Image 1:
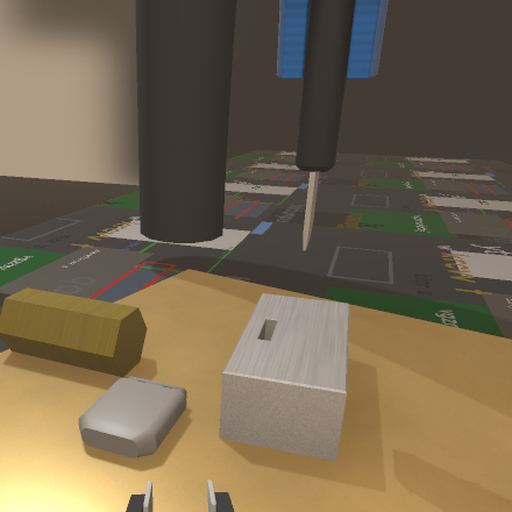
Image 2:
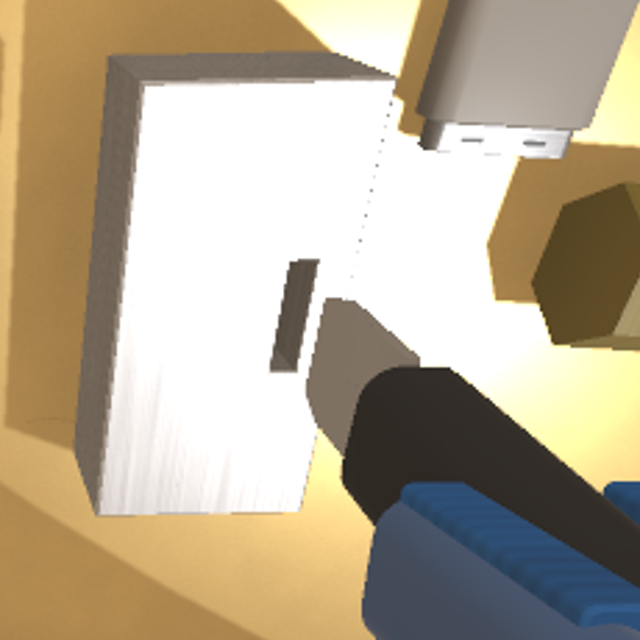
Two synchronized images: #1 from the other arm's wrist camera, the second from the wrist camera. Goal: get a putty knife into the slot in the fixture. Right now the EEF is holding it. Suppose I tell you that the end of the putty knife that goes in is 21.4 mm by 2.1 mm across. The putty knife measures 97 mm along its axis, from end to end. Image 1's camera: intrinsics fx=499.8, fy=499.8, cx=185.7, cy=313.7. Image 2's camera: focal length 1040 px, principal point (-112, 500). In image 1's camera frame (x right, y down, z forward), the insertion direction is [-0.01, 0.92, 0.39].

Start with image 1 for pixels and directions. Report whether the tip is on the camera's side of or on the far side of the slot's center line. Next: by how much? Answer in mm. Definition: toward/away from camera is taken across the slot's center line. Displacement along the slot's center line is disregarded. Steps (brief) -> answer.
Image 1: tip at (306, 245), slot at (268, 328)
Image 2: tip at (317, 344), slot at (293, 318)
Let g be the gap along the axis, d the offset away from image 1's camera, and s the offset to the right in image 1
s ≈ 13.3 mm
In image 1 it looks 36.3 mm out along the axis: 0.91 g + 0.41 d - 0.01 s = 36.3
In image 2 it looks -0.1 mm across the axis (right is positive): -0.66 d - 0.75 s = -0.1
Solving: g = 46.8 mm, d = -15.0 mm
=> Camera's side, 15.0 mm
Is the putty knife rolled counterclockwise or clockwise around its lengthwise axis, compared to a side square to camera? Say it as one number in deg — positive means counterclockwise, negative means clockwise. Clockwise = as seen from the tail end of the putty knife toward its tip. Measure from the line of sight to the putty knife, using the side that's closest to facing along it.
-4
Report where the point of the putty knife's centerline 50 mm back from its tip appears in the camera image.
(321, 117)
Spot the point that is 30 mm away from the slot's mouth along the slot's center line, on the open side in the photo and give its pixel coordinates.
(273, 270)
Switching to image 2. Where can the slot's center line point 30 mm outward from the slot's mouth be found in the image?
(347, 376)
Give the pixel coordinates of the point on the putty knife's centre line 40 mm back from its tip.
(423, 457)
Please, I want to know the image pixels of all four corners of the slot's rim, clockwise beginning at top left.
(290, 261), (318, 260), (295, 372), (269, 372)
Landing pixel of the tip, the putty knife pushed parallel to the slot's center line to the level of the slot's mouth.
(235, 256)
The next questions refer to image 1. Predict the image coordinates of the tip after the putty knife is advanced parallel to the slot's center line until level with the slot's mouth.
(295, 345)
